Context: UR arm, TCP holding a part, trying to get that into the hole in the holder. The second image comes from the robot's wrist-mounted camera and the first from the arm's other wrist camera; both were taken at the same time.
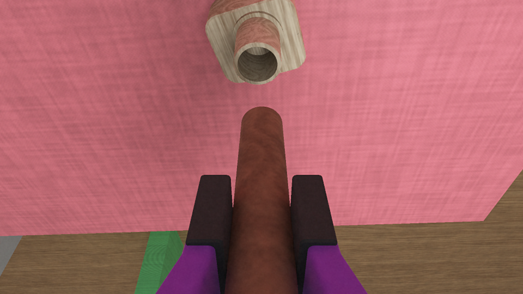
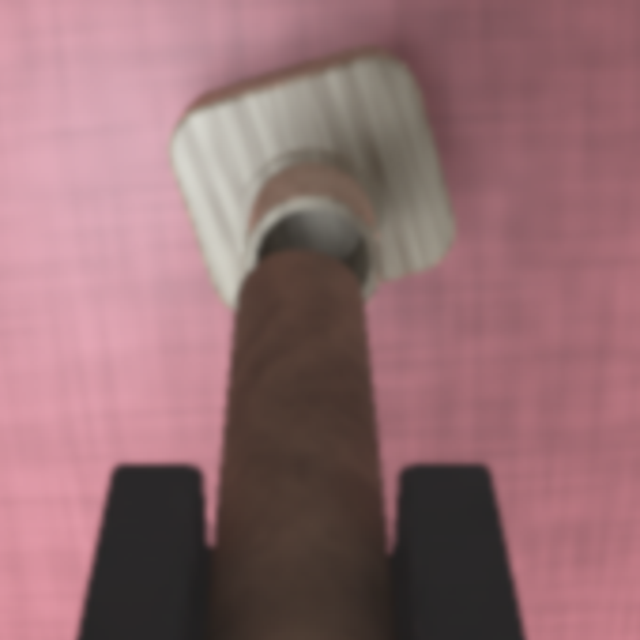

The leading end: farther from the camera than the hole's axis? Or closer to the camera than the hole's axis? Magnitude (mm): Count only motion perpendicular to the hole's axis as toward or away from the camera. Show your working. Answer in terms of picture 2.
Picture 2: leading end at (300, 307), hole at (312, 264)
Picture 1: leading end at (261, 124), hole at (257, 65)
Let g be the gap along the axis, d the offset away from picture 2's camera, and s the offset to the right in picture 2
s ≈ -1.9 mm
In picture 2 it looks 5.5 mm out along the axis: 0.3 g + 0.95 d + 0.02 s = 5.5
In picture 1 it looks 23.6 mm out along the axis: 0.53 g - 0.85 d + 0.03 s = 23.6
Solving: g = 35.8 mm, d = -5.5 mm
So: Closer, 5.5 mm

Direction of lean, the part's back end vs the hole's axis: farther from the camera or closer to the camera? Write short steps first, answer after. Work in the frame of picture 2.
If it were straight, the part would be seen about 20° from end-on
It's seen about 30° from end-on
Its back end leans 30 - 20 = 10° farther from the camera, so its leading end points closer to the camera
So: Farther
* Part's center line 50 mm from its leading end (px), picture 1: (261, 216)
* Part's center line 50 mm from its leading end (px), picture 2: (300, 584)
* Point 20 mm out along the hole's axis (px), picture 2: (314, 306)
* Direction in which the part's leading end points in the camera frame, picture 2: [0.00, -0.56, 0.83]
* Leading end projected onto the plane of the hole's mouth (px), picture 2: (300, 231)
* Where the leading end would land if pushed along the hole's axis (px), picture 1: (261, 75)

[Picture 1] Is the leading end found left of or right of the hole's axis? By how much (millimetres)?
Right, 2.1 mm

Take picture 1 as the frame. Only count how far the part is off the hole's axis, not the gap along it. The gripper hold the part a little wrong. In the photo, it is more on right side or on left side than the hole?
Right side
